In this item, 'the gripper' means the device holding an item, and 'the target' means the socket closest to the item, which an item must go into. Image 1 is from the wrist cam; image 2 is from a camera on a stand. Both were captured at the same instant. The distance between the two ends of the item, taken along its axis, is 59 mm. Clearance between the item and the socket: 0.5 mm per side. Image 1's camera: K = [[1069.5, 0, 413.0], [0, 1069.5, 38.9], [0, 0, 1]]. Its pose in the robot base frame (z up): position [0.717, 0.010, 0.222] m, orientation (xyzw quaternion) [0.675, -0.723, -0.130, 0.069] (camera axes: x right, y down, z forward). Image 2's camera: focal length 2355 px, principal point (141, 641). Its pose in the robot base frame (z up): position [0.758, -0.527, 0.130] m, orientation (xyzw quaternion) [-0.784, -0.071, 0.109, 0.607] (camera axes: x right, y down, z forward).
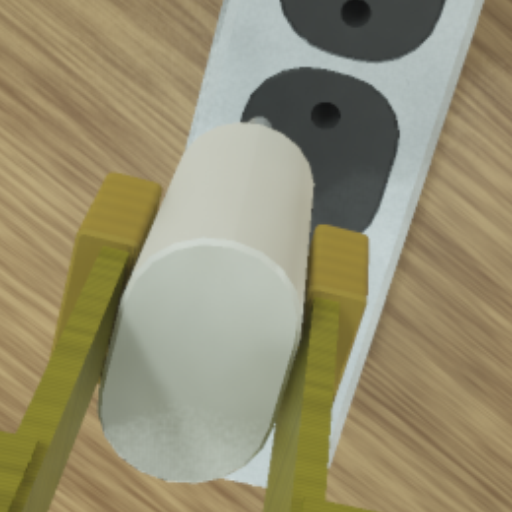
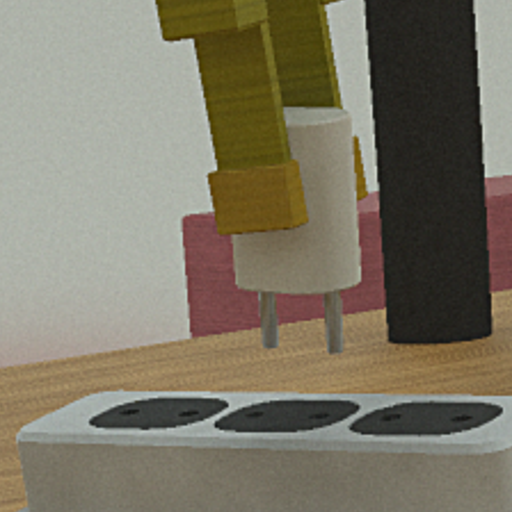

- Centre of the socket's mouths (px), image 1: (312, 161)
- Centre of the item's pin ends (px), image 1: (245, 178)
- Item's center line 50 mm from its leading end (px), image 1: (208, 328)
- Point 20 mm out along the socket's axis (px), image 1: (305, 212)
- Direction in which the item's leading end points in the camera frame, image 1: [-0.06, -0.25, 0.97]
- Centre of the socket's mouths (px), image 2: (286, 415)
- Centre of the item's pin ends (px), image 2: (303, 349)
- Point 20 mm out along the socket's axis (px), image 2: (276, 338)
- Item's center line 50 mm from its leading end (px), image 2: (288, 151)
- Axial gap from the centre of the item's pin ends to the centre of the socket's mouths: 14 mm
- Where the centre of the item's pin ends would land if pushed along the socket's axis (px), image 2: (310, 403)
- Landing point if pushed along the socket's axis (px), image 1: (254, 145)
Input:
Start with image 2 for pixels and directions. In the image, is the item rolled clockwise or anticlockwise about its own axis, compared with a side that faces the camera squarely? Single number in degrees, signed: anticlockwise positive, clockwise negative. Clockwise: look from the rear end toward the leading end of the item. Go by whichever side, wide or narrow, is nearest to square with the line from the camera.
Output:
-32
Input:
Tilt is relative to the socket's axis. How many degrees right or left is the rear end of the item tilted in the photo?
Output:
3° right.
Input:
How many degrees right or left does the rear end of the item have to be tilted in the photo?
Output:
3° left.
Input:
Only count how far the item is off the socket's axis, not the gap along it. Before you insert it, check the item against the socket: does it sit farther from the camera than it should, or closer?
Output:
Farther
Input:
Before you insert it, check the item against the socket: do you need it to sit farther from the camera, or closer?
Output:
Closer
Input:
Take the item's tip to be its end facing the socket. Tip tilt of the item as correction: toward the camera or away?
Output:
As correction, the tip should be tilted 2° toward the camera.
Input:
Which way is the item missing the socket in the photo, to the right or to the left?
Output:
It's missing it to the right.
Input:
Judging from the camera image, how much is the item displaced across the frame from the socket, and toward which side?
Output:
6 mm toward the right
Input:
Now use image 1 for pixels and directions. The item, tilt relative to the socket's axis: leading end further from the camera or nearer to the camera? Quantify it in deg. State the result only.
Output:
Further, 4 deg
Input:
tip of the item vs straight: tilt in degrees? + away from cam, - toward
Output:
+4°
